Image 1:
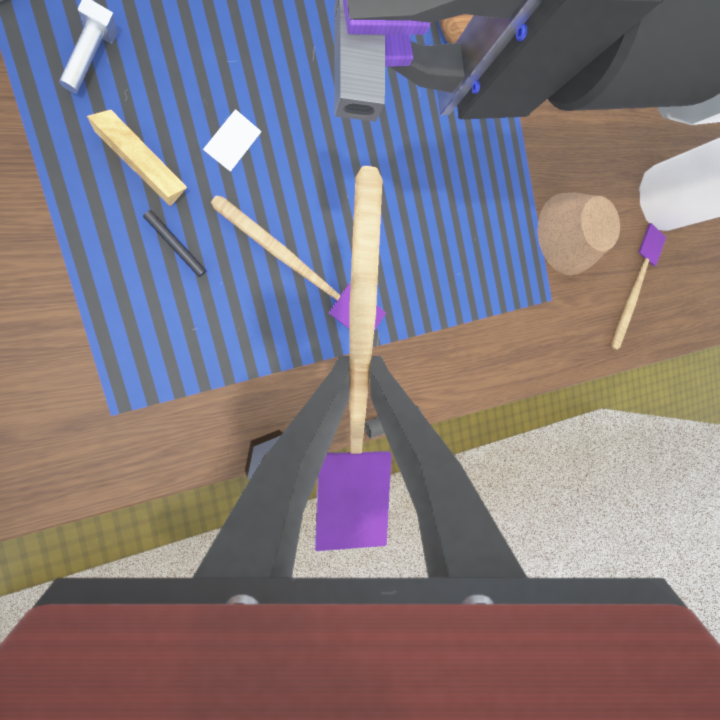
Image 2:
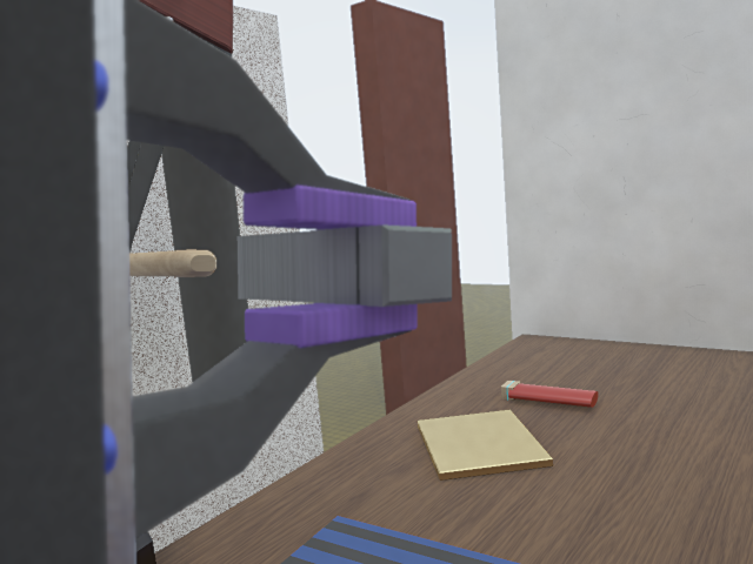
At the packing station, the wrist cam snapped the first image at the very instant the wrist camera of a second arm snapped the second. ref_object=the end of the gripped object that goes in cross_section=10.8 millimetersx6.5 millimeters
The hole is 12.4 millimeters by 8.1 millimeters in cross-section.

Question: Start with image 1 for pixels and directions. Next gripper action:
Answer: Swing the gripped object's back end 3° right, pivoting on its leading end. Move the gripped object 4 mm left. Then guide it straight in.

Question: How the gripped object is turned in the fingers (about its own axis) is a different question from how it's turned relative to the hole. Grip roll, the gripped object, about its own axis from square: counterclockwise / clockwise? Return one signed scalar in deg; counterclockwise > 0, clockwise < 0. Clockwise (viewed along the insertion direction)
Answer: -13
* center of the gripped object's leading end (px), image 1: (369, 168)
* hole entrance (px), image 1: (359, 110)
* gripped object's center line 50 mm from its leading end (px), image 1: (363, 295)
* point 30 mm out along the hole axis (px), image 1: (359, 188)
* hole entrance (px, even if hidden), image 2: (272, 267)
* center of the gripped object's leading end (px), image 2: (203, 263)
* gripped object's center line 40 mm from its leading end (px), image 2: (139, 264)
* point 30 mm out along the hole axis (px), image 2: (202, 267)
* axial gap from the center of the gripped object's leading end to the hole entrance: 22 mm
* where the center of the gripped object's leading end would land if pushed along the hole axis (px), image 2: (256, 262)
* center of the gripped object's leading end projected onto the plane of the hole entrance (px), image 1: (369, 110)
